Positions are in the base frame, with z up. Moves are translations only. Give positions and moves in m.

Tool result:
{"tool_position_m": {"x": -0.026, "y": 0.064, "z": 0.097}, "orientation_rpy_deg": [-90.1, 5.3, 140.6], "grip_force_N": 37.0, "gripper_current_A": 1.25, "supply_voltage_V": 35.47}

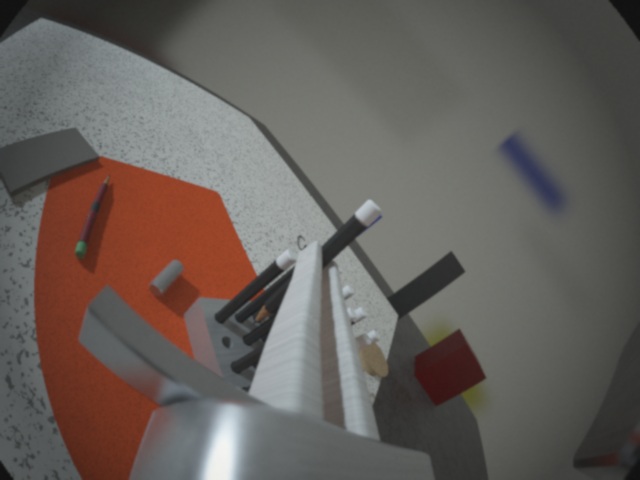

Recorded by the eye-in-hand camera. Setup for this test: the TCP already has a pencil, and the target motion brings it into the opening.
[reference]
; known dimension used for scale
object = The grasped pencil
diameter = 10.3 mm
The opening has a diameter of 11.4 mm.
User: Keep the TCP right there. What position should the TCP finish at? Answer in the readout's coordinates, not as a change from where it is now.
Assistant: {"x": -0.026, "y": 0.064, "z": 0.097}
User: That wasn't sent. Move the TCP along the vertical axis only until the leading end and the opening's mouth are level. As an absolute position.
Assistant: {"x": -0.026, "y": 0.064, "z": 0.059}
